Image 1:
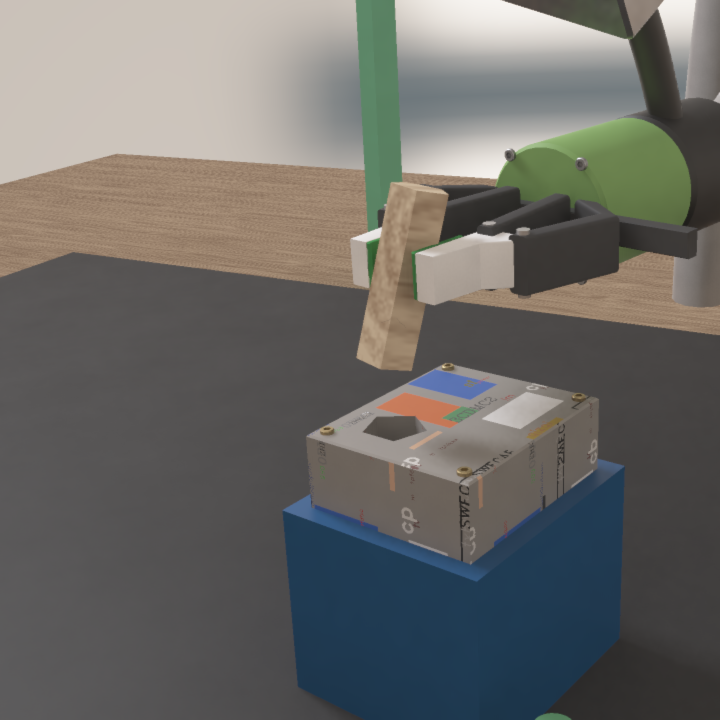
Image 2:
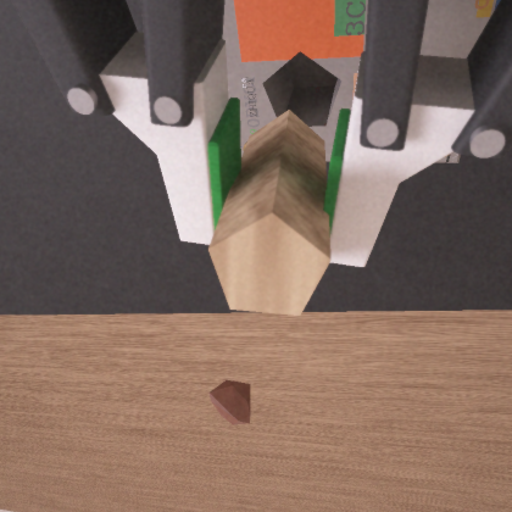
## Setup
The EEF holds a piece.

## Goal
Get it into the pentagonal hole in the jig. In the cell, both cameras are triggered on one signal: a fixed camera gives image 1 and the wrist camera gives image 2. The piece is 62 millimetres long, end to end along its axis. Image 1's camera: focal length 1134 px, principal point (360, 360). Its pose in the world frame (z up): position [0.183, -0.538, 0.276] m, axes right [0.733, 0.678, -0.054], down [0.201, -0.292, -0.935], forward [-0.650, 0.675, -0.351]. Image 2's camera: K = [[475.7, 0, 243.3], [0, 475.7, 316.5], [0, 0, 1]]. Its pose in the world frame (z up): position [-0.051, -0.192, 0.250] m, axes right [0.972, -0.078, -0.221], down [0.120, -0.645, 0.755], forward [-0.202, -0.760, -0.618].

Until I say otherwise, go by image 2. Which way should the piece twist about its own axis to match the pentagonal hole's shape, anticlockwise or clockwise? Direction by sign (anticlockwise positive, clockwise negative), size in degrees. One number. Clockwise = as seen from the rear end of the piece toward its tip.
+7
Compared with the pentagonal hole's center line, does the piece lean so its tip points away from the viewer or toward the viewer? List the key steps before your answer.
If it were straight, the piece would be seen about 32° from end-on
It's seen about 18° from end-on
Its rear end leans 32 - 18 = 14° toward the viewer, so its tip points away from the viewer
=> away
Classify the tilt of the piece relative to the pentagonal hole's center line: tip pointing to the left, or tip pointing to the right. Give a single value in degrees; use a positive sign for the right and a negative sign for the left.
-3
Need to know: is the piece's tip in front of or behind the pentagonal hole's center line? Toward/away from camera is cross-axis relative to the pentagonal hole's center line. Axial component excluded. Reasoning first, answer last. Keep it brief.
Image 2: tip at (285, 150), pentagonal hole at (301, 95)
Image 1: tip at (385, 362), pentagonal hole at (394, 427)
Let g be the gap along the axis, d the offset away from image 2's camera, and s the offset to the right in image 2
s ≈ 0.4 mm
In image 2 it looks 14.1 mm out along the axis: 0.44 g + 0.9 d = 14.1
In image 1 it looks 23.0 mm out along the axis: 0.91 g - 0.21 d - 0.35 s = 23.0
Solving: g = 26.1 mm, d = 2.9 mm
=> behind
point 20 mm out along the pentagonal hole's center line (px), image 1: (392, 375)
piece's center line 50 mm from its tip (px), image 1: (413, 223)
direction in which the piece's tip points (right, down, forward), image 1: [-0.19, 0.95, 0.26]
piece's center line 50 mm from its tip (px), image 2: (273, 236)
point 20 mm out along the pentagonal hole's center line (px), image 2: (291, 129)
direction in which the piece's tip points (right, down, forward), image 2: [0.12, -0.60, 0.79]
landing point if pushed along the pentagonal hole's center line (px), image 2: (300, 104)
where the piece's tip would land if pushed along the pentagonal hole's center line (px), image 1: (388, 429)
